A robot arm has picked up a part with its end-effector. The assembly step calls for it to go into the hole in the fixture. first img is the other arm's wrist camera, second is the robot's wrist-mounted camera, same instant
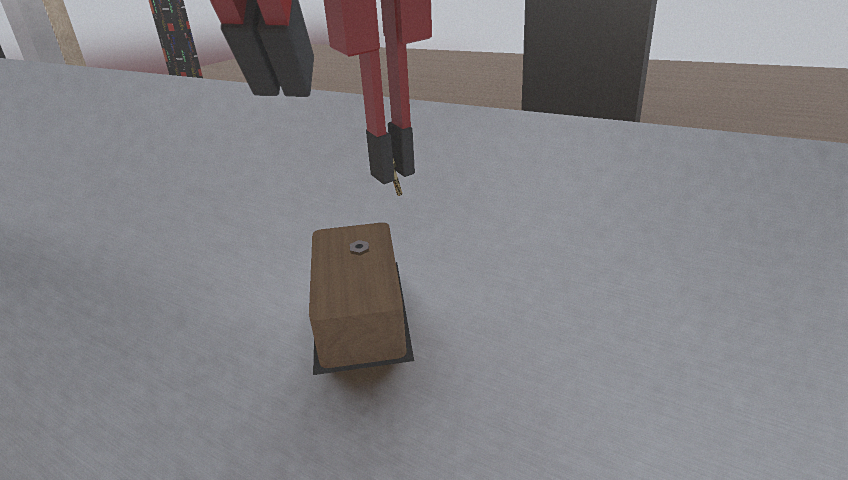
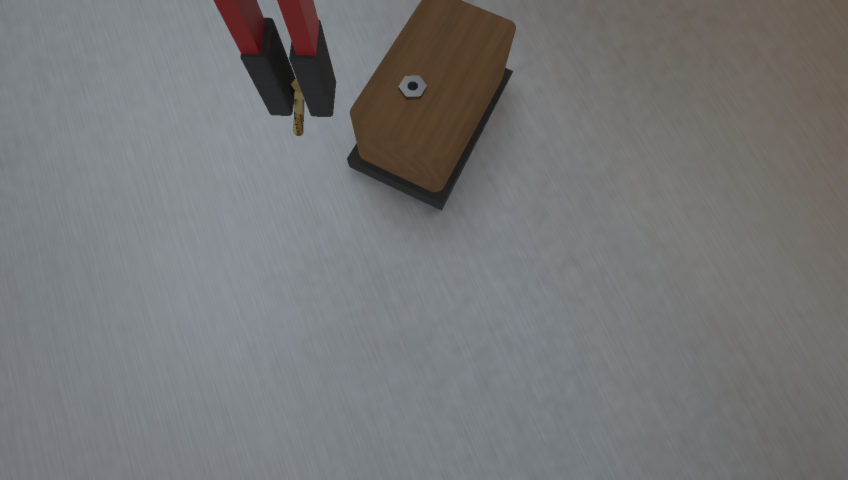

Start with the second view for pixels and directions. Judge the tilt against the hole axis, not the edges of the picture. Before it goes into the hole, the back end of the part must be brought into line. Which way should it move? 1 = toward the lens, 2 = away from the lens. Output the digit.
1

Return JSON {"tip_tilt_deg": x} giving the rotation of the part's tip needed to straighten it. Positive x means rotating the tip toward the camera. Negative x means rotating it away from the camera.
{"tip_tilt_deg": -2.3}

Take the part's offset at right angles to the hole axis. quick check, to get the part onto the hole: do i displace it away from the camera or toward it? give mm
away from the camera, 13 mm

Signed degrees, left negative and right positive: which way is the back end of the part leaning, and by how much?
+15.1°

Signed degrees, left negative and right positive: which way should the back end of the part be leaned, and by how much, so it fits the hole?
-15.1°
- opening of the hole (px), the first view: x=359, y=246
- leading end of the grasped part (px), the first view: x=399, y=193
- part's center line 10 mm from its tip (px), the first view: x=395, y=179
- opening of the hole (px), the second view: x=412, y=85
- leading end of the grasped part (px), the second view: x=298, y=132
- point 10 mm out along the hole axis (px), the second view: x=412, y=65
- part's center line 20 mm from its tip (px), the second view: x=299, y=88
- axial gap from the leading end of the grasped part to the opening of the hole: 4 mm
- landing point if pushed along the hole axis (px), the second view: x=301, y=139
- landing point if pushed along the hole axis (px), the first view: x=400, y=201

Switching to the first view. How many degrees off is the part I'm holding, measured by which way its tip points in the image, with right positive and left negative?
9.9°

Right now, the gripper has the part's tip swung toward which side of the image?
Right

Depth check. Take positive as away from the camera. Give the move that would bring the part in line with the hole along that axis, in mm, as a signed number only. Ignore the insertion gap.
-35

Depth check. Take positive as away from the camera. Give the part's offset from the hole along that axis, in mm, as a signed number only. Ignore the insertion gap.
+35
